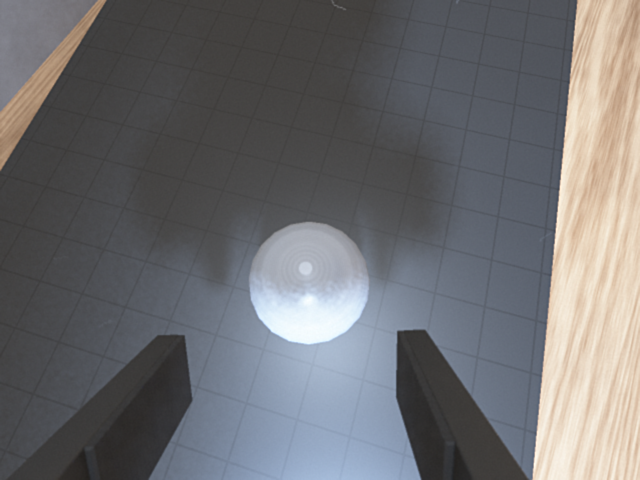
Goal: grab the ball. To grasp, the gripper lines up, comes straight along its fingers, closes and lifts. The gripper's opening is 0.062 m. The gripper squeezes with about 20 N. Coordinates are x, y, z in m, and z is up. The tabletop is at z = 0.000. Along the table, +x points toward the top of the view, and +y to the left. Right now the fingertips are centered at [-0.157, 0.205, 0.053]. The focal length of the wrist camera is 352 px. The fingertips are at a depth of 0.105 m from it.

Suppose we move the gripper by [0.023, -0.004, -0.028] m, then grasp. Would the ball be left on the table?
No.

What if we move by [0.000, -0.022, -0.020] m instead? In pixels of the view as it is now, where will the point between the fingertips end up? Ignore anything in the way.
[359, 364]

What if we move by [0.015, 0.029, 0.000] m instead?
[200, 315]

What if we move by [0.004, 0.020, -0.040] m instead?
[253, 352]

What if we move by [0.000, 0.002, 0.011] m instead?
[281, 367]

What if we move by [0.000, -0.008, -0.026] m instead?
[321, 363]

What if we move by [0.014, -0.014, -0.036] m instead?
[335, 325]
